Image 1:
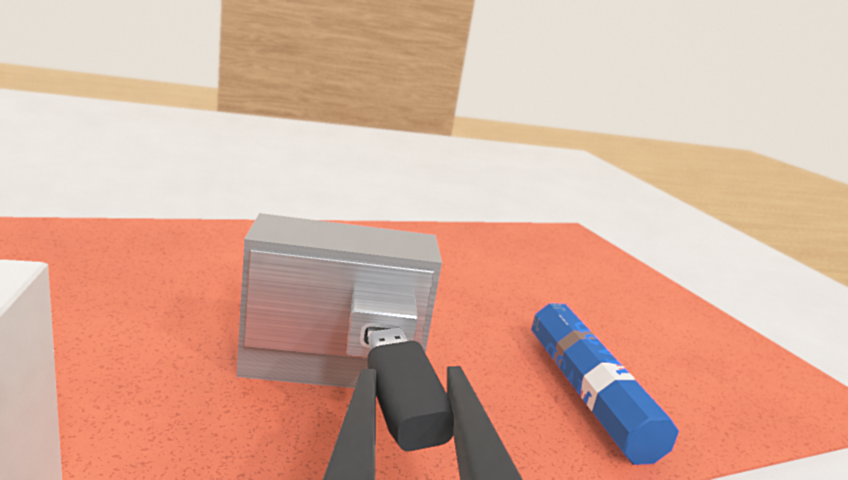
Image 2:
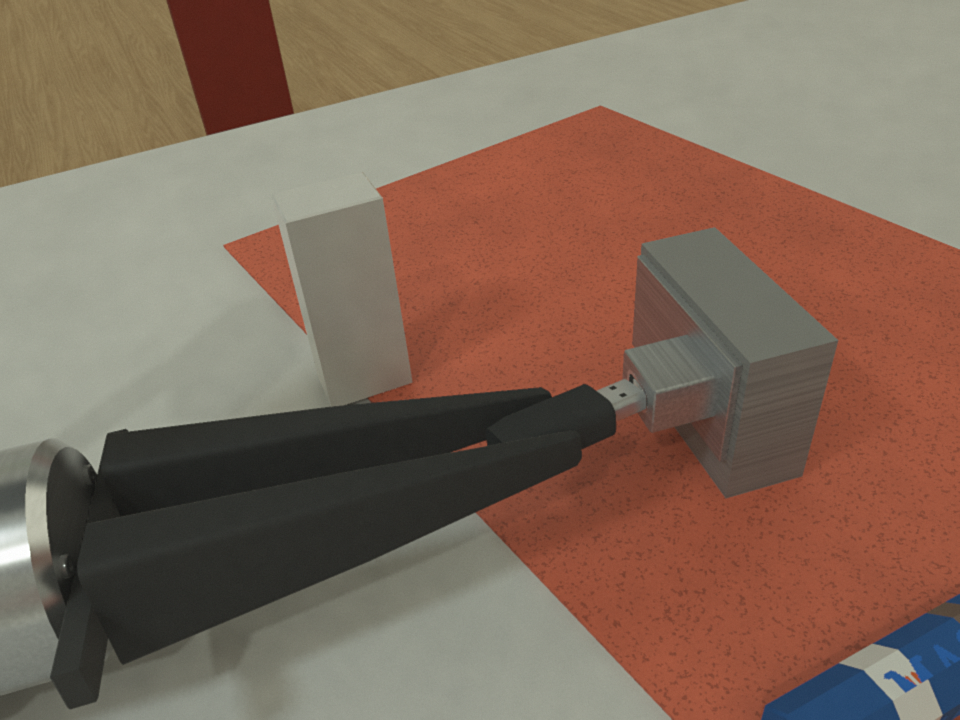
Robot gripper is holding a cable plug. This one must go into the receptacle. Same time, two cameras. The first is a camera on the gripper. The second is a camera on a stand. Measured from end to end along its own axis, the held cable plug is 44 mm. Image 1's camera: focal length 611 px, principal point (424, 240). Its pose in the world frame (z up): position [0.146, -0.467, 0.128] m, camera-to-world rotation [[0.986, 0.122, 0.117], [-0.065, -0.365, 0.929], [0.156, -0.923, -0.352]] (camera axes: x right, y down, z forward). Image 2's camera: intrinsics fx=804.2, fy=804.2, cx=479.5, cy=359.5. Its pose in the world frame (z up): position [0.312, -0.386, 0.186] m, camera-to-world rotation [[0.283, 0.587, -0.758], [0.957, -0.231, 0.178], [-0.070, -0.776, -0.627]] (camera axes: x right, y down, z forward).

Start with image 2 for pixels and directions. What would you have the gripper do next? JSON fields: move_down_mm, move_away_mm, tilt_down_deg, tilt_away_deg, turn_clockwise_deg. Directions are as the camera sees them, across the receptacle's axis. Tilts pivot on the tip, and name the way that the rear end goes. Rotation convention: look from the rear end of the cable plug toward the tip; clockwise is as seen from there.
{"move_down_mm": -0.5, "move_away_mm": 1.1, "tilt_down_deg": -8, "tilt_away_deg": 10, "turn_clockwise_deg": 9}
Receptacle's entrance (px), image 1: (381, 336)
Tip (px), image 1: (385, 338)
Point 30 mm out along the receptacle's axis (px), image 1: (381, 396)
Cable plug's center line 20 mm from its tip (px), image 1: (402, 375)
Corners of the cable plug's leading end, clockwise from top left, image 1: (368, 331), (402, 326), (402, 344), (368, 349)
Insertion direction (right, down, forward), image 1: [-0.07, -0.36, 0.93]
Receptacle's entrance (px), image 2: (637, 391)
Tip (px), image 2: (634, 393)
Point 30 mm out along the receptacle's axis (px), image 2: (536, 417)
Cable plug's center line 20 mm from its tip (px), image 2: (575, 419)
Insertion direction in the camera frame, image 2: [0.96, -0.23, 0.18]
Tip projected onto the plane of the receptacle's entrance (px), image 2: (639, 392)
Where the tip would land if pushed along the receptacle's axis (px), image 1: (385, 335)
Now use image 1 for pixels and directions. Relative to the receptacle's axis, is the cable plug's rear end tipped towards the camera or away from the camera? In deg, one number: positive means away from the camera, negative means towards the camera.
0.6
